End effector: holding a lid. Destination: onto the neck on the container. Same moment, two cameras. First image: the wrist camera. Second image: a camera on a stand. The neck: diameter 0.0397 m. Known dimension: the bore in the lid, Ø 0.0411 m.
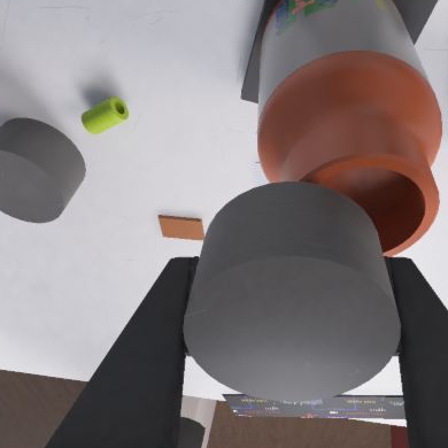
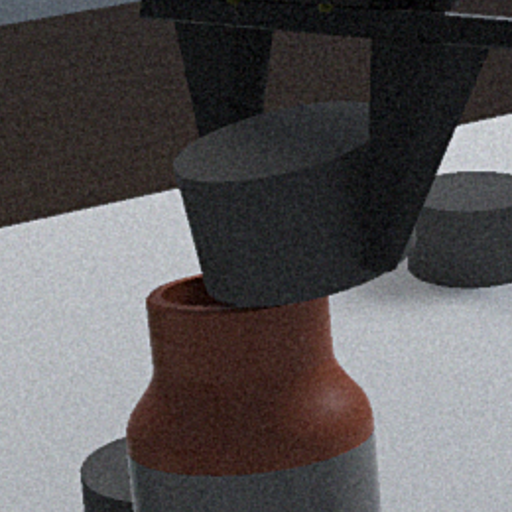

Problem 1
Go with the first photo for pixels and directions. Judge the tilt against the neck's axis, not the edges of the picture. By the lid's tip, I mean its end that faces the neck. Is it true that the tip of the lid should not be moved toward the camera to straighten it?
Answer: No
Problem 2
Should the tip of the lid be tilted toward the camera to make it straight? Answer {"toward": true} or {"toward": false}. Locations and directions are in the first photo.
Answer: {"toward": true}
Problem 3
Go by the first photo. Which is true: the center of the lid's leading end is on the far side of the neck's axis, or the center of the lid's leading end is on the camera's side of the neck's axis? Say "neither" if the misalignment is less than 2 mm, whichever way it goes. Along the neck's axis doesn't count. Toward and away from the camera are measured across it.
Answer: Far side
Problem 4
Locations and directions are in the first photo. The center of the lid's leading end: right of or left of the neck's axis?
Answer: Left
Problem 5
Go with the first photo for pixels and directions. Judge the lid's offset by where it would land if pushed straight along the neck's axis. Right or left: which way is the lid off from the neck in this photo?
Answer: It's off to the left.
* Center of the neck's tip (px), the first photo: (360, 217)
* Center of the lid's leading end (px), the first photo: (291, 258)
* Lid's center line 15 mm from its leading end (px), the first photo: (291, 298)
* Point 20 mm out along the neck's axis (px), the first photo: (371, 280)
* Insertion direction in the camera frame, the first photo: [0.00, -0.76, 0.65]
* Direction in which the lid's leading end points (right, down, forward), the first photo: [0.03, -0.62, 0.78]
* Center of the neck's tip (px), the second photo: (236, 287)
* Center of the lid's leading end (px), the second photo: (310, 261)
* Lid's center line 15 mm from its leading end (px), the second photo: (294, 196)
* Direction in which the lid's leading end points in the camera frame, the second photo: [0.22, 0.90, 0.38]
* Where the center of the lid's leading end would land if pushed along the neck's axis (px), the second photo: (313, 291)
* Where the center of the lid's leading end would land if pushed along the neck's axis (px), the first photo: (290, 239)
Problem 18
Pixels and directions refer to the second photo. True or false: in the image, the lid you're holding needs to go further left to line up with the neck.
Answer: True
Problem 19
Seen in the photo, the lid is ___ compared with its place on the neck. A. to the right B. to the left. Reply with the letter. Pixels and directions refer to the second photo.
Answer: A
